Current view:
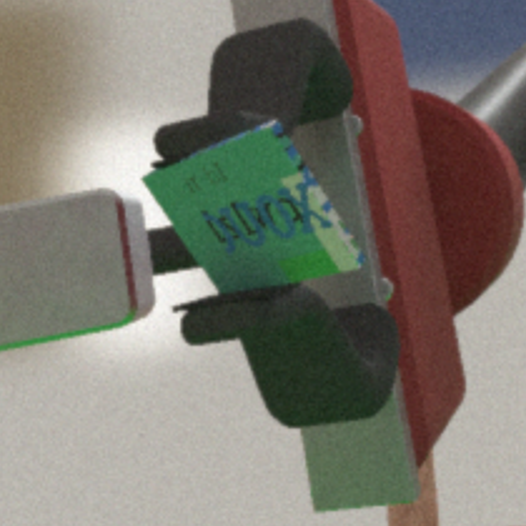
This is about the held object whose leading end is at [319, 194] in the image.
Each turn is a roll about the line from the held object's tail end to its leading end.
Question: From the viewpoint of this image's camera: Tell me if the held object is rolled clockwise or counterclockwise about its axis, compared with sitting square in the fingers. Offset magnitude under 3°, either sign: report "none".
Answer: counterclockwise
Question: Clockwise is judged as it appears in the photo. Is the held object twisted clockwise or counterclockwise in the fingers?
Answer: counterclockwise
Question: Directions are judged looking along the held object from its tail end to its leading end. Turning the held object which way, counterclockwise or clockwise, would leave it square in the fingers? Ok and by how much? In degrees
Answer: counterclockwise, 29°
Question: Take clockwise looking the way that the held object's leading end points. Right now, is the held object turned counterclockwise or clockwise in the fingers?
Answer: clockwise
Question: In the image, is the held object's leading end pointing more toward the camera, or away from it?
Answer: toward
